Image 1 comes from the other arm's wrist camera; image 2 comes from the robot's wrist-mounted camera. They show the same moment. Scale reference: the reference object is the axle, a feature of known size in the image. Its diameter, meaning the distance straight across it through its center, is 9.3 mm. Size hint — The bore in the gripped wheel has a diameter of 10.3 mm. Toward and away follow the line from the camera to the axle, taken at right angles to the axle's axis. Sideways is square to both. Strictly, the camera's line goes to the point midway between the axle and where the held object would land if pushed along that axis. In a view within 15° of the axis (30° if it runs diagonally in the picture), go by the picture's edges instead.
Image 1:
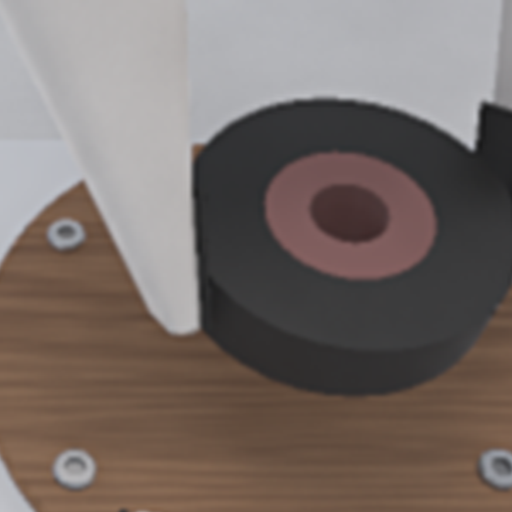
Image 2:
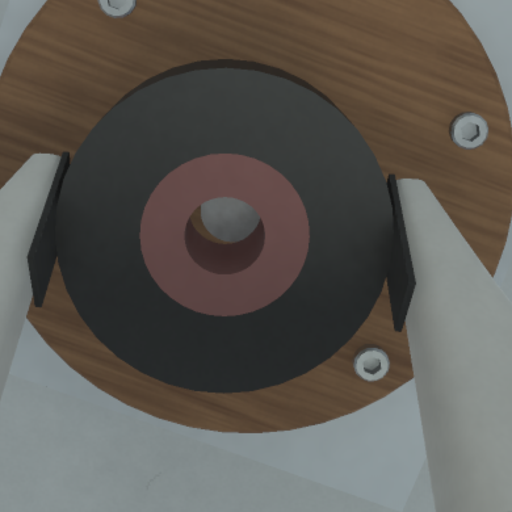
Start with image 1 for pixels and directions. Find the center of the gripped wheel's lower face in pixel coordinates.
[327, 268]
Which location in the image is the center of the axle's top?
[314, 275]
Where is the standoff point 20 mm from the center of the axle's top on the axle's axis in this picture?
[357, 174]
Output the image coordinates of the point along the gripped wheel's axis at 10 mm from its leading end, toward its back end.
[347, 219]
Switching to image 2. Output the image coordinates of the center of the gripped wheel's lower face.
[225, 209]
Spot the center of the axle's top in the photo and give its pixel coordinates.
[232, 210]
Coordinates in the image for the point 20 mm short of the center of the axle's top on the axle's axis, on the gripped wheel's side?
[231, 258]
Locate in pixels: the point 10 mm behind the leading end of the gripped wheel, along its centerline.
[224, 232]
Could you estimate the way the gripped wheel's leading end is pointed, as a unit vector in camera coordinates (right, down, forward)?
[-0.01, -0.15, 0.99]
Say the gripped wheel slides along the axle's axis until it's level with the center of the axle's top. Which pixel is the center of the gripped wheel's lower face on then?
[225, 205]
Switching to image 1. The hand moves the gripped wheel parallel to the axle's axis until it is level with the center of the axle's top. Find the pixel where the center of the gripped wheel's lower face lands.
[323, 277]
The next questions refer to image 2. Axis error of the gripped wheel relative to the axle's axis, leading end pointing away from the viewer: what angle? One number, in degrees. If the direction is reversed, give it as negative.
-1
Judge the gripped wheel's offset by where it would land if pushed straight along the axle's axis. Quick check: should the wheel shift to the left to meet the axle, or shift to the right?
It should shift to the right.
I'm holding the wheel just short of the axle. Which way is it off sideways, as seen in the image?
Left.
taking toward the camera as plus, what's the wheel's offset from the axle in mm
+1 mm
